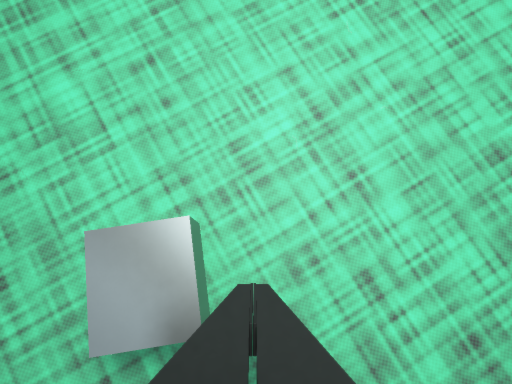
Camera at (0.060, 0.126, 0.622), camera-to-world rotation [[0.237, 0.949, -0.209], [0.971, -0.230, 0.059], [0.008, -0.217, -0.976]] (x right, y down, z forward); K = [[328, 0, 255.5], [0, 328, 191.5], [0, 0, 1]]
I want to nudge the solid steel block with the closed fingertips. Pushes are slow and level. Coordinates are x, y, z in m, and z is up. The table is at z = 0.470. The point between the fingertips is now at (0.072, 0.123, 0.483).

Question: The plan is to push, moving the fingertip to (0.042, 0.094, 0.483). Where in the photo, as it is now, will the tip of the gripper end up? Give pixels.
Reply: (167, 239)

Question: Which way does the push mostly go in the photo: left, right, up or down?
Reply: left

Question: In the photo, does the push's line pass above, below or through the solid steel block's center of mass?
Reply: Above it

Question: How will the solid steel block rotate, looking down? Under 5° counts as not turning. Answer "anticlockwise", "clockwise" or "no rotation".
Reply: anticlockwise

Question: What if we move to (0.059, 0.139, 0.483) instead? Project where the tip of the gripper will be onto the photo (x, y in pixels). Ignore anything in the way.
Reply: (283, 254)

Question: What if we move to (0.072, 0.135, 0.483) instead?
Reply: (281, 287)

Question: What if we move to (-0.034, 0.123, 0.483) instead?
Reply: (200, 68)

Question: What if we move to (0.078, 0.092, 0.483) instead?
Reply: (181, 330)
